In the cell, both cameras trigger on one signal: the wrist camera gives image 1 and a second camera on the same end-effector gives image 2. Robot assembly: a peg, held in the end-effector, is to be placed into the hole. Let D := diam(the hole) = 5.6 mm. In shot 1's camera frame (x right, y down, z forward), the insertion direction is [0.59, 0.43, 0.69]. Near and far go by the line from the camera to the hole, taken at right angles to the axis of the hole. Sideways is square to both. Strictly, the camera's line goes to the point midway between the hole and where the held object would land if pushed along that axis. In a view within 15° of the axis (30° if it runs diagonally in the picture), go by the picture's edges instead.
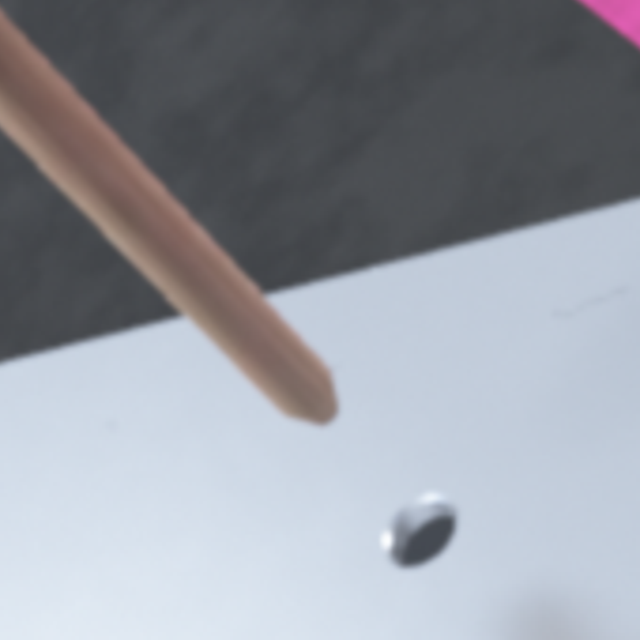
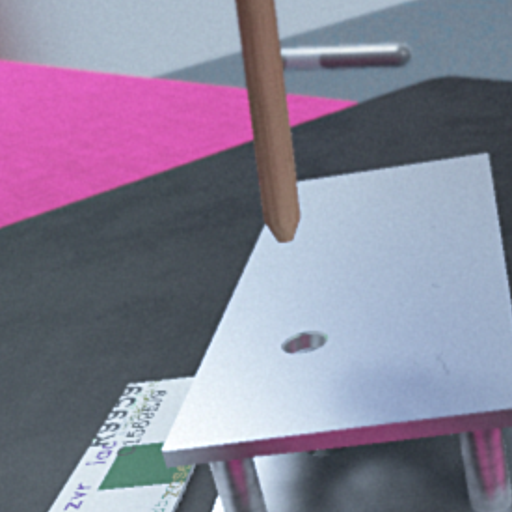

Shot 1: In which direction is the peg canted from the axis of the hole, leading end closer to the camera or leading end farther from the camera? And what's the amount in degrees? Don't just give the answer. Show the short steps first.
If it were straight, the peg would be seen about 50° from end-on
It's seen about 56° from end-on
Its upper end leans 56 - 50 = 6° farther from the camera, so its leading end points closer to the camera
=> Closer, 6 degrees
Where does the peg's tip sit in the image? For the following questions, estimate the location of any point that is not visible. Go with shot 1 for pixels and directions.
(327, 414)
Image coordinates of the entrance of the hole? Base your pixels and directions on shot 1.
(420, 531)
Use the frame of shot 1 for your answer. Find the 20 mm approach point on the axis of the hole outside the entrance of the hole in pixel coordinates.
(273, 376)
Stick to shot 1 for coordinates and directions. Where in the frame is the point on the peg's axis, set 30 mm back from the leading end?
(38, 109)
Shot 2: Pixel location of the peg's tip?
(285, 240)
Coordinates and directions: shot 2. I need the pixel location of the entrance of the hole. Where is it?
(304, 342)
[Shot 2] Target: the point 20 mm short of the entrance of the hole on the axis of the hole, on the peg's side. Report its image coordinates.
(271, 196)
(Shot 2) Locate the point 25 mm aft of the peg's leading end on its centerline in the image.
(258, 30)
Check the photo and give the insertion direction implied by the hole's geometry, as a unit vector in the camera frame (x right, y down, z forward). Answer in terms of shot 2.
[0.17, 0.90, 0.39]
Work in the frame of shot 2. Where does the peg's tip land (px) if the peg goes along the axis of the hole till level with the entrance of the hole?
(308, 343)
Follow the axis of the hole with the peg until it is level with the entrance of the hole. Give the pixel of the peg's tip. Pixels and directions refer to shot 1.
(429, 523)
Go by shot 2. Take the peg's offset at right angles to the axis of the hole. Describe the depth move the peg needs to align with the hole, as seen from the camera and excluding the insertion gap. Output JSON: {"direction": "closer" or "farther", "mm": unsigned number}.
{"direction": "farther", "mm": 0.8}
